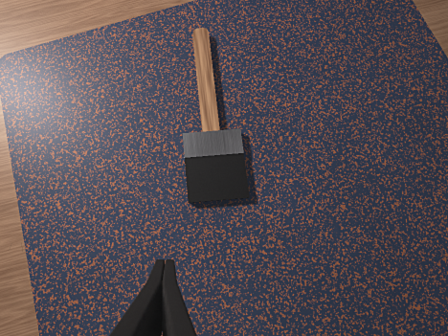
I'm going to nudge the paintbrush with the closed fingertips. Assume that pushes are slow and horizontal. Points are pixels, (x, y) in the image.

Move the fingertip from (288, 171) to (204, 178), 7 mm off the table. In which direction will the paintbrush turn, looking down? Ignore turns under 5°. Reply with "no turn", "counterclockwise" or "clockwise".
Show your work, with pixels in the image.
In the image, it goes mostly left.
The center of mass is at (210, 132).
The push's line passes below the center of mass.
Pushing left, below the center of mass, turns it clockwise.
Answer: clockwise
